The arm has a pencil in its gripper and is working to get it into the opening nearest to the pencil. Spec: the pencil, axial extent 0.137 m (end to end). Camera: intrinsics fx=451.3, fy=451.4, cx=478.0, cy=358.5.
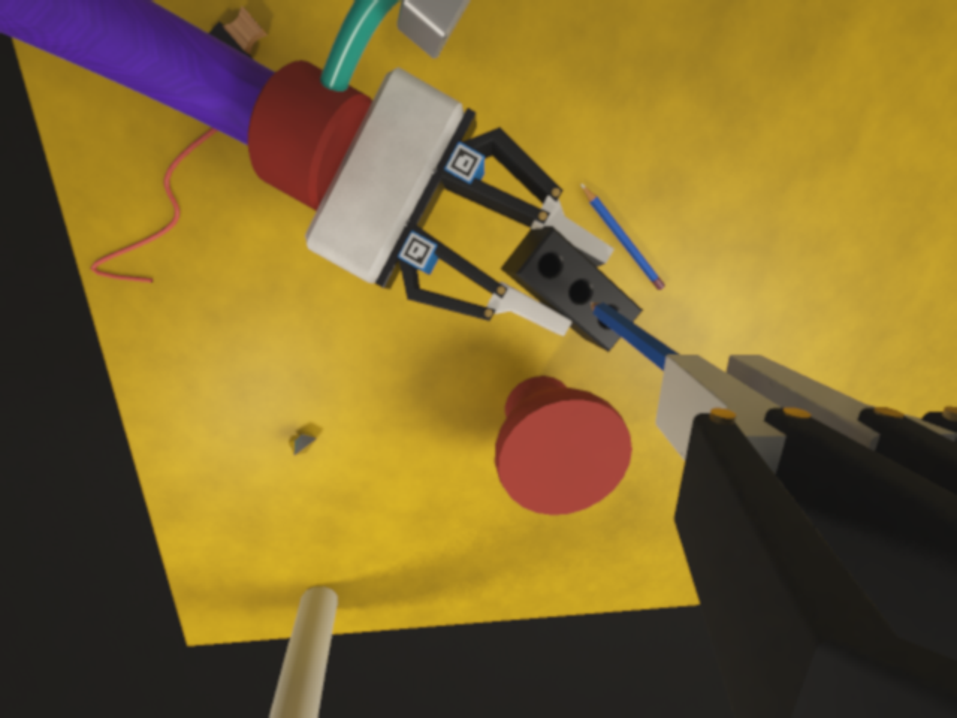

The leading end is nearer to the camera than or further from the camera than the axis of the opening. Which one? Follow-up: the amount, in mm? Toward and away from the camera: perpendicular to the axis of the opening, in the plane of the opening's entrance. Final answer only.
further, 3.3 mm

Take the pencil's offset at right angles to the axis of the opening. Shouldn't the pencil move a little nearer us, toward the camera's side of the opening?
Yes

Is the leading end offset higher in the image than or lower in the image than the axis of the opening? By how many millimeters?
lower, 4.2 mm

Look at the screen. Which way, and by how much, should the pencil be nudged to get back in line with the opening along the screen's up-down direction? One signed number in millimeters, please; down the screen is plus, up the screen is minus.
-4.2 mm

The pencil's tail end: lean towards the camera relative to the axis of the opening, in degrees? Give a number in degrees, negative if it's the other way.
7

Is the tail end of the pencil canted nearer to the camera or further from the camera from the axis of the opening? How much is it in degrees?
nearer, 7°

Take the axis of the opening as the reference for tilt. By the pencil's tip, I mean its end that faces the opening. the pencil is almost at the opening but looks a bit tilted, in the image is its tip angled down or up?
its tip is angled up.

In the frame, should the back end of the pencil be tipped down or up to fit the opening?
up
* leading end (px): [591, 303]
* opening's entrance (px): [580, 291]
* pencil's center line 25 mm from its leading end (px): [605, 313]
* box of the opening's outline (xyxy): [569, 280, 591, 303]
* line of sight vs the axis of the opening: 26°
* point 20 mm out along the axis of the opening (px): [596, 296]
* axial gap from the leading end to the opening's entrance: 10.5 mm
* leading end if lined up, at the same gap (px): [588, 294]
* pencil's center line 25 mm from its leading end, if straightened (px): [613, 310]
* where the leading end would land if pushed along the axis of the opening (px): [583, 300]
